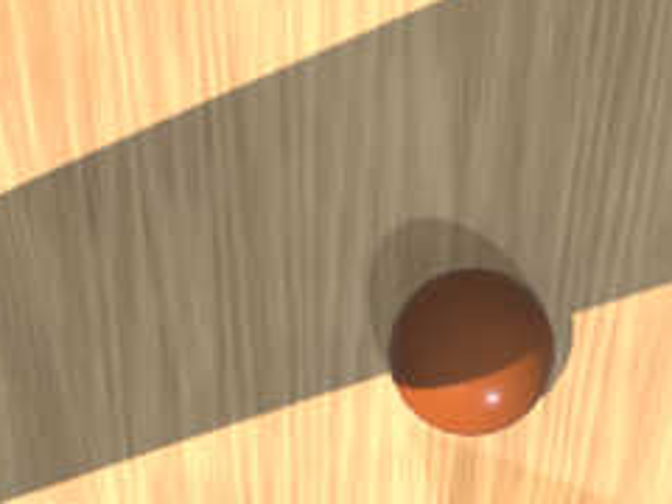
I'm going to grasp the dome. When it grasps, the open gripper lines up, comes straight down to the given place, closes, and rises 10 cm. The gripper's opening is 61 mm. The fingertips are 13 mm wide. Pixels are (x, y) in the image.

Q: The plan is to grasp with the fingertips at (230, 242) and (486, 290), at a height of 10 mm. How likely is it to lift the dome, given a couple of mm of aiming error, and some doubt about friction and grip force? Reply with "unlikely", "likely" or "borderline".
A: unlikely
